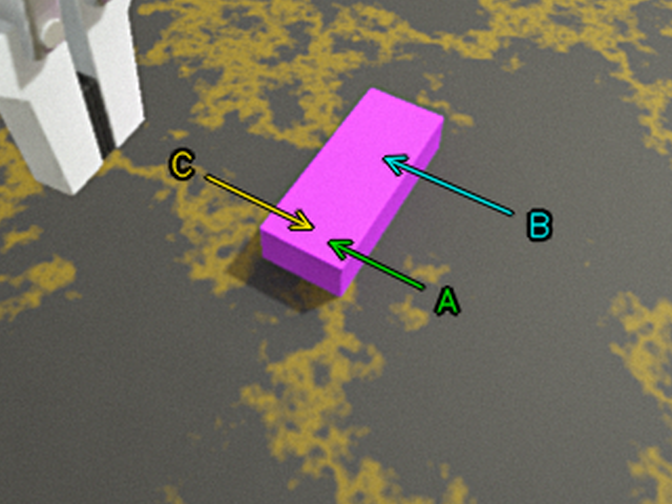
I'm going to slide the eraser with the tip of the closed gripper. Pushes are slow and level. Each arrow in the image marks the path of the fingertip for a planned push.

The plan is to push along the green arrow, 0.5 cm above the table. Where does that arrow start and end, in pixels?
From [422, 287] to [331, 242]

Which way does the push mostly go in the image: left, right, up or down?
left

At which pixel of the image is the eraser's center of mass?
[357, 184]

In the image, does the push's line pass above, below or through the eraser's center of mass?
Below it

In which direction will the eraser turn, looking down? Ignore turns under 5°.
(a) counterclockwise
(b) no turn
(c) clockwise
c
